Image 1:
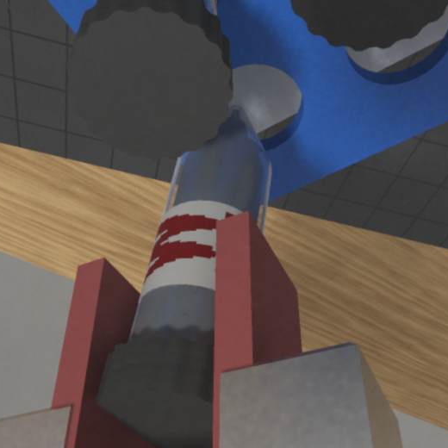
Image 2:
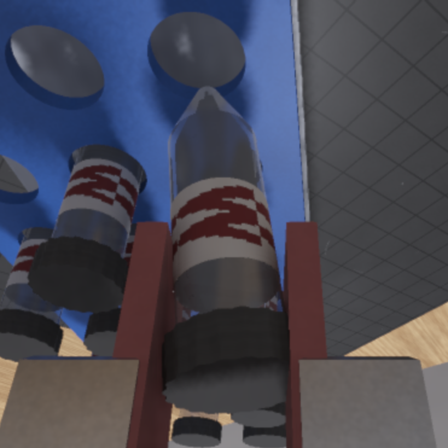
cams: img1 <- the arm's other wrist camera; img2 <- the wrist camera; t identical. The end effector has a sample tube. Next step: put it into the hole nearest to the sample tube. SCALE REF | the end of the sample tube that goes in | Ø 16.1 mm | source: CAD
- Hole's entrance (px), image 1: [253, 111]
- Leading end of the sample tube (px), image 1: [235, 114]
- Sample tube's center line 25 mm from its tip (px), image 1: [215, 214]
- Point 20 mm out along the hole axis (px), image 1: [258, 178]
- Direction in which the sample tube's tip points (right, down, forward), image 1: [0.14, -0.82, 0.55]
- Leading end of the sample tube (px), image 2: [207, 95]
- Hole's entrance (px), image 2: [196, 60]
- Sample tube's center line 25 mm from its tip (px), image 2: [217, 189]
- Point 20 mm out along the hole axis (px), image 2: [184, 130]
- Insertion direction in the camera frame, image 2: [0.04, -0.85, 0.52]
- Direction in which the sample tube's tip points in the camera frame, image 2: [-0.12, -0.84, 0.52]
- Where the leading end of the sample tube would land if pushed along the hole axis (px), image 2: [209, 78]
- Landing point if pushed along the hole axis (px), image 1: [234, 98]

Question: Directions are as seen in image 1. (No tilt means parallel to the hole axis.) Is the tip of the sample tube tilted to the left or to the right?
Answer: The tip is tilted to the right.

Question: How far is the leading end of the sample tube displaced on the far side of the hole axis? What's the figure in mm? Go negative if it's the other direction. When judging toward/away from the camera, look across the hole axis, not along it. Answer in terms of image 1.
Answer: -3.1

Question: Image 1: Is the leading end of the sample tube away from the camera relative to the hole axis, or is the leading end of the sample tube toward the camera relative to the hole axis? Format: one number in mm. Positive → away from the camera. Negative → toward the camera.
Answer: -3.1

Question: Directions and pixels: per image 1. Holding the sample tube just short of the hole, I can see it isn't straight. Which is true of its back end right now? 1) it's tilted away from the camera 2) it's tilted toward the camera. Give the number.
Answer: 1

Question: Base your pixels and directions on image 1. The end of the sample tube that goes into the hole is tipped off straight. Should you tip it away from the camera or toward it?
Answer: away

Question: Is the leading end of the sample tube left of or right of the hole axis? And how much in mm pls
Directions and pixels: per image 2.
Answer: 3.1 mm right

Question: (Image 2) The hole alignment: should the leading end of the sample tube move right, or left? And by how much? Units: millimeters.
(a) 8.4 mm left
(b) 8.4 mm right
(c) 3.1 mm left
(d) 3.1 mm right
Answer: c
